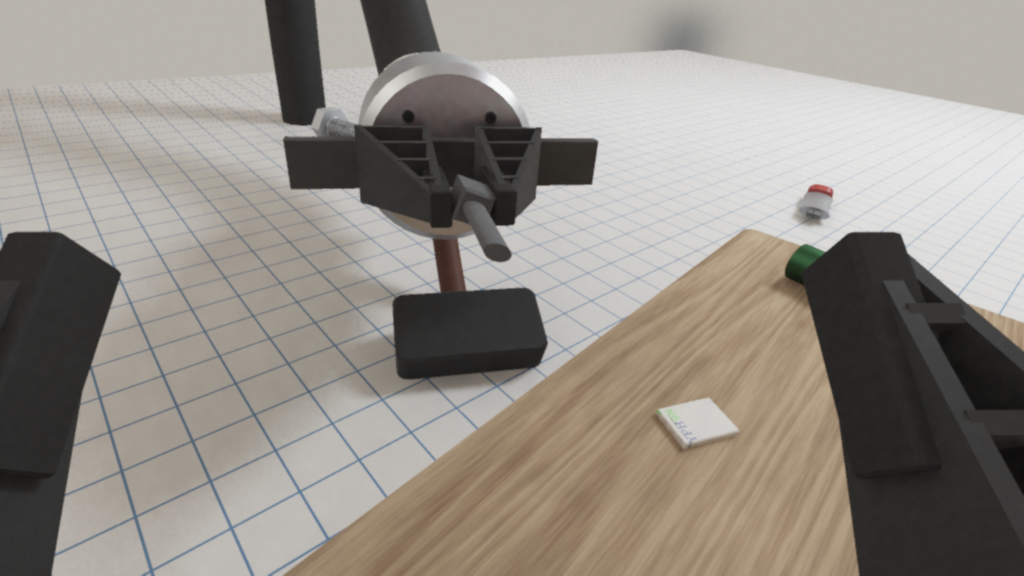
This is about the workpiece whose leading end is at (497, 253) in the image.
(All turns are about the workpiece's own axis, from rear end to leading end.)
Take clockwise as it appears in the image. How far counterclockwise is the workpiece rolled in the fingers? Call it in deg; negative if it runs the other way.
-21
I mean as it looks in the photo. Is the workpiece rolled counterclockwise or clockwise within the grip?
Clockwise
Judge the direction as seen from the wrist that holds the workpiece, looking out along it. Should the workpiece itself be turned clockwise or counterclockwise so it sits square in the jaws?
Clockwise
